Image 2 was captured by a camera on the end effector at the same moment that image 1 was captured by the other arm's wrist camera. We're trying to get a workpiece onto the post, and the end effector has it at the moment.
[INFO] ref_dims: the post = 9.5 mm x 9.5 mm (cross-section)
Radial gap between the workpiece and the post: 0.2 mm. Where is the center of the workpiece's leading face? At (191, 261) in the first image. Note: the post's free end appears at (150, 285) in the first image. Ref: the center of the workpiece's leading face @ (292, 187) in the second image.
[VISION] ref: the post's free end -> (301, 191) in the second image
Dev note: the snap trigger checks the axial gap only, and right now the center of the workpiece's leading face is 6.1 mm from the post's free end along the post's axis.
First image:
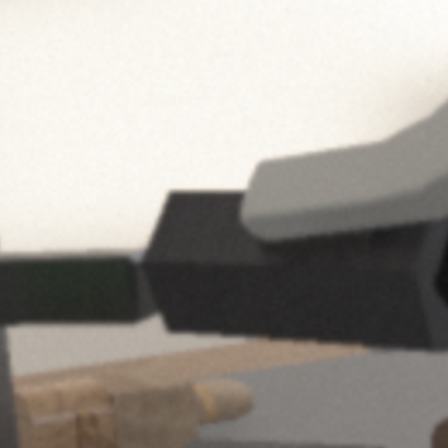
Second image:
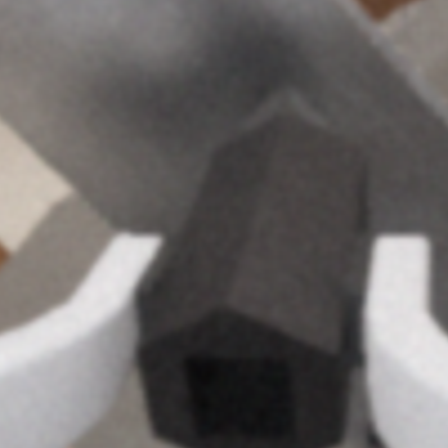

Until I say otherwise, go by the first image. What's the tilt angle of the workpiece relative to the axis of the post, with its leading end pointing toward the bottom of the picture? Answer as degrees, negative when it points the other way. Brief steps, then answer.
Leading end at (191, 261)
30 mm back along its center line: (384, 268)
If it were straight, that would be at (409, 259)
The difference has a component of 9.4 px toward the bottom of the picture
At about 8.07 px/mm, that's 9.4 / 8.07 = 1.2 mm
Its rear end leans asin(1.2 / 30) = 2° that way, so its leading end points toward the top of the picture
Final answer: -2
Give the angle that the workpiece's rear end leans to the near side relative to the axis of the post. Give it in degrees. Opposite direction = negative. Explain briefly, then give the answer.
If it were straight, the workpiece would be seen about 66° from end-on
It's seen about 51° from end-on
Its rear end leans 66 - 51 = 15° to the near side, so its leading end points to the far side
Final answer: +15
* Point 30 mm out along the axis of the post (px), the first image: (363, 283)
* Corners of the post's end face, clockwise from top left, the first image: (135, 260), (160, 252), (164, 309), (140, 319)
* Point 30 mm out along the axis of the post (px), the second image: (323, 285)
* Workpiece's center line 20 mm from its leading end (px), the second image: (270, 277)
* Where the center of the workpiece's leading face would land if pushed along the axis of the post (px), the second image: (289, 172)
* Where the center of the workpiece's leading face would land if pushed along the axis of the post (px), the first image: (150, 262)
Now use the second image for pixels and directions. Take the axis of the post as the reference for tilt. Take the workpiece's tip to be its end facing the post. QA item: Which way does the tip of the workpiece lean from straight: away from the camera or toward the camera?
The tip leans 8° toward the camera.
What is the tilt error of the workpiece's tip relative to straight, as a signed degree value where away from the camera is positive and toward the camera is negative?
-8°
